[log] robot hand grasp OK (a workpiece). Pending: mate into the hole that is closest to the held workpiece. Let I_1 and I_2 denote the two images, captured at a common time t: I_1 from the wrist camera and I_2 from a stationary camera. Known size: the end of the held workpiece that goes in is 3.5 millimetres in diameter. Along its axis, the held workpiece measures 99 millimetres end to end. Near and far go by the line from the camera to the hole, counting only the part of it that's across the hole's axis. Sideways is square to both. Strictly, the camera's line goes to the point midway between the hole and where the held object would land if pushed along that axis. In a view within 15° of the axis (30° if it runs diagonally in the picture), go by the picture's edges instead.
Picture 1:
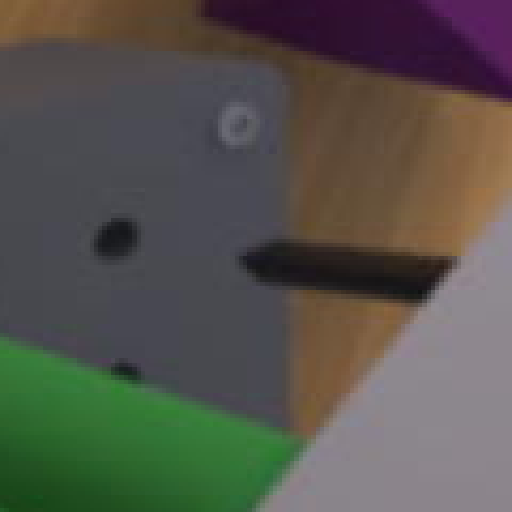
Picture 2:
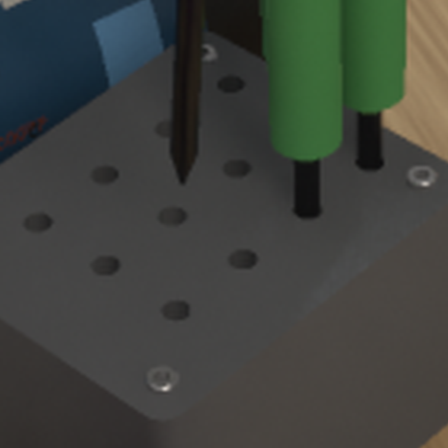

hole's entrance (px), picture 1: (117, 240)
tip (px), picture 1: (239, 258)
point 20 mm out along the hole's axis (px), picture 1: (235, 269)
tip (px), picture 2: (182, 184)
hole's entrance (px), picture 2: (176, 310)
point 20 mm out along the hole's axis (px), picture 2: (169, 195)
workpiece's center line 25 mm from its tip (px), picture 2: (189, 32)
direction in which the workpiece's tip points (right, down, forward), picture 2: [0.01, 0.78, 0.63]
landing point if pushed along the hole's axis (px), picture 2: (189, 312)
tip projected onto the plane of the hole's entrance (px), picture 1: (106, 226)
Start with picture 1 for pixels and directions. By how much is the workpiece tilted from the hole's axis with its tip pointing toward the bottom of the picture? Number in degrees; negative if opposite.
3
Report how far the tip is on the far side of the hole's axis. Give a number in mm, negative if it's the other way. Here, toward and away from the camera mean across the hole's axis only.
-1
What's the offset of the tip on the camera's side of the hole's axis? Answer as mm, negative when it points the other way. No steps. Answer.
1
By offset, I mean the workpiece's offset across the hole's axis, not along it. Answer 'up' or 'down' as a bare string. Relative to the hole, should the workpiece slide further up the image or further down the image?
down
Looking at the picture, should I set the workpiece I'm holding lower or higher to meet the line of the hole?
lower
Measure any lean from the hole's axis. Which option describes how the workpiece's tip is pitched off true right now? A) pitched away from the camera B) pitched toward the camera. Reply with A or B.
A
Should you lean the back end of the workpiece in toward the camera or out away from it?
away
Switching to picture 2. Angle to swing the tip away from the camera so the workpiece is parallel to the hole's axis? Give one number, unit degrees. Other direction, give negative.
-2
